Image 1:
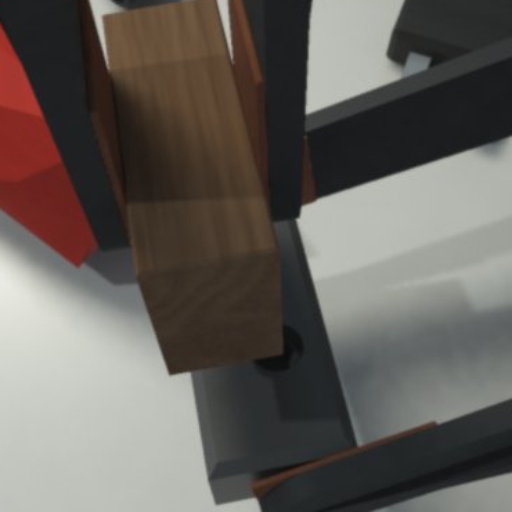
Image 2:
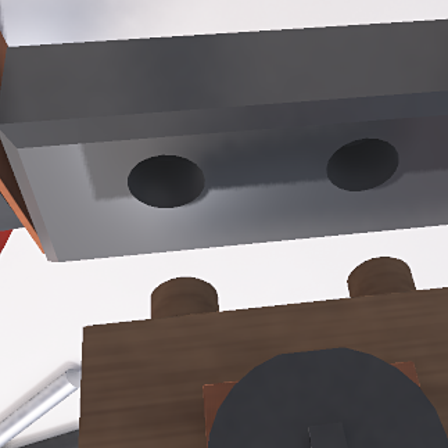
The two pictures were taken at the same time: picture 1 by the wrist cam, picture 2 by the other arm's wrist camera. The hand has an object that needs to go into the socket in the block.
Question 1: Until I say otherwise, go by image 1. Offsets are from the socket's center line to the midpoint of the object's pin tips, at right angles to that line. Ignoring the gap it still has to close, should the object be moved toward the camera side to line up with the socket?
No
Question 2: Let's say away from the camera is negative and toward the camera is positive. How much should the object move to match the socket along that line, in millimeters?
-1.4 mm
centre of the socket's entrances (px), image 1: [262, 287]
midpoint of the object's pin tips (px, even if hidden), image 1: [207, 269]
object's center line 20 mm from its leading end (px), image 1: [194, 193]
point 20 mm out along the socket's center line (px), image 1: [258, 220]
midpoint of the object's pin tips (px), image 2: [282, 283]
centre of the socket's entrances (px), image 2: [266, 174]
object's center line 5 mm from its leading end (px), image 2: [287, 316]
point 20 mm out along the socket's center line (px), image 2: [287, 307]
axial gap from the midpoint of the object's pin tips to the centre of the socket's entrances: 10.2 mm
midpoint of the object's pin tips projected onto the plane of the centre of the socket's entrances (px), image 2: [272, 221]
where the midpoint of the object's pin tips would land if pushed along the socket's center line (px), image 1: [213, 300]
